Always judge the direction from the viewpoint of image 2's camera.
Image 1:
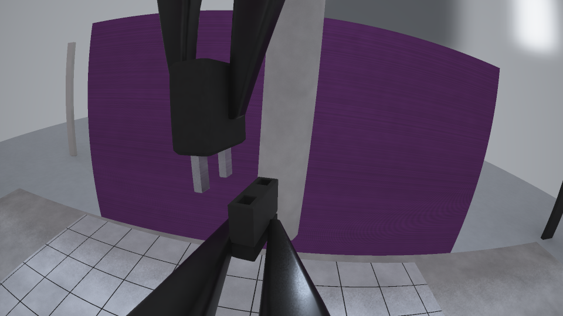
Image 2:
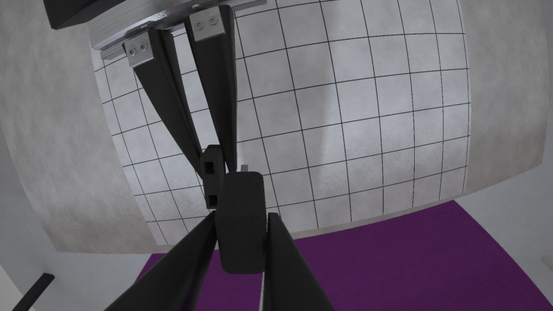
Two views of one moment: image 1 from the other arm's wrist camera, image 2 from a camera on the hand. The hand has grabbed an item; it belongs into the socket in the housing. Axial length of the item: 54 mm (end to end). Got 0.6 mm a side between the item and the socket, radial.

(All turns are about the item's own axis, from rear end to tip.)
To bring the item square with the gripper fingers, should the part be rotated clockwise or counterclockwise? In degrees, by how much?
0°
